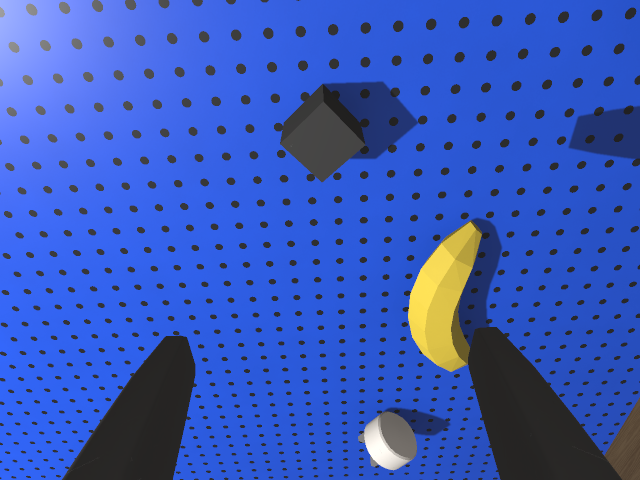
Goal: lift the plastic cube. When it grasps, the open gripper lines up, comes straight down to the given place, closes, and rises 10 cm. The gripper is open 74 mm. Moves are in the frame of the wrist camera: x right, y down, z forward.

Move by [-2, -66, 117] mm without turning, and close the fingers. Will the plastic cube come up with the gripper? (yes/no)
no

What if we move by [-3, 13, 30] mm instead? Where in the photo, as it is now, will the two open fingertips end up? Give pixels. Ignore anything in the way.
[209, 368] and [431, 362]

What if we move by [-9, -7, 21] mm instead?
[183, 313] and [419, 306]

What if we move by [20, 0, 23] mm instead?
[275, 333] and [508, 326]

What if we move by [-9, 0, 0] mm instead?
[156, 351] and [436, 344]

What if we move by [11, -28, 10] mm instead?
[240, 245] and [497, 237]

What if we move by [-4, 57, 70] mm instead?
[230, 444] and [404, 440]
